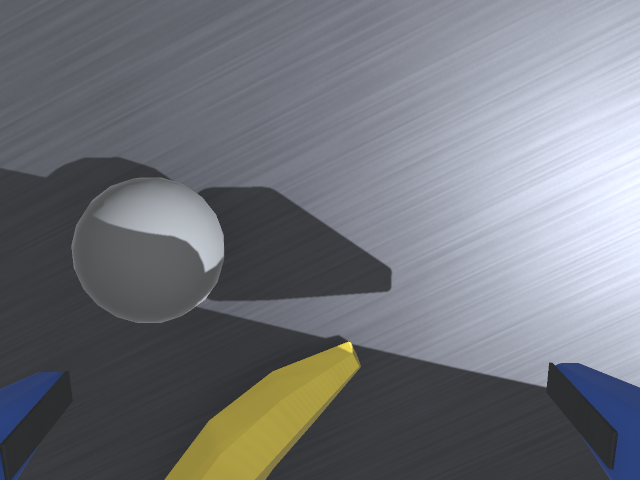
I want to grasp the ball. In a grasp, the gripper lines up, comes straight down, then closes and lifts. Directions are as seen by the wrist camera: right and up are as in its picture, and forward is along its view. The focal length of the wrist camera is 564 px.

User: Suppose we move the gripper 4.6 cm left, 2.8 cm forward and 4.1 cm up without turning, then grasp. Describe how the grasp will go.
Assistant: It's held firmly, and lifts cleanly.
